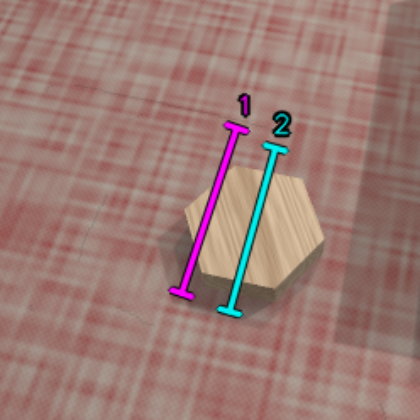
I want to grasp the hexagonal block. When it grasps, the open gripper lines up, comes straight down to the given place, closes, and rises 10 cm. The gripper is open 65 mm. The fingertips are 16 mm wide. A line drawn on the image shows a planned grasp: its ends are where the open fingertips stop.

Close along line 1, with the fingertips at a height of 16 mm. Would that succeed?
No.
